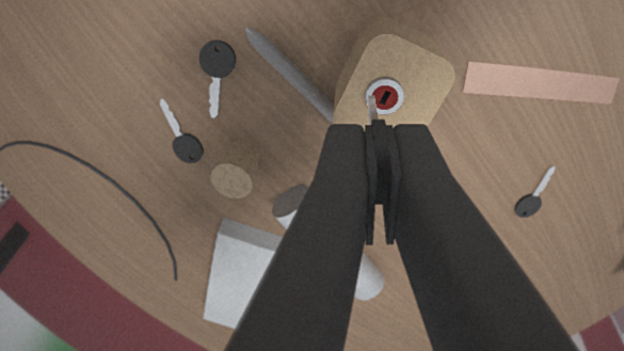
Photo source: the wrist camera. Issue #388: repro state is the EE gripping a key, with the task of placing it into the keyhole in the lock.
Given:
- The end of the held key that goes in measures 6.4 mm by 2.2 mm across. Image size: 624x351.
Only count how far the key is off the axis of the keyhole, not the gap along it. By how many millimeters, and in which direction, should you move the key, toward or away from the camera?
14.0 mm away from the camera
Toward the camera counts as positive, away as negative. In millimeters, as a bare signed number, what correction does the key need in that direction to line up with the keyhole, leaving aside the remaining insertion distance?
-14.0
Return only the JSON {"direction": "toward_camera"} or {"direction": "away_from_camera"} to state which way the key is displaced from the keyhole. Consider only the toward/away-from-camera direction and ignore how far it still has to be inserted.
{"direction": "toward_camera"}
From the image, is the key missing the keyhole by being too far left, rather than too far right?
Yes
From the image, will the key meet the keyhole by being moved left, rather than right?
No
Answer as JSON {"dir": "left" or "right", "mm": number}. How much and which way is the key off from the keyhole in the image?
{"dir": "left", "mm": 5.6}
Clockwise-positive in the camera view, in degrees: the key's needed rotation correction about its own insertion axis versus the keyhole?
25°
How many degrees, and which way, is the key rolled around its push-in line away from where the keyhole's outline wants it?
25° counterclockwise.
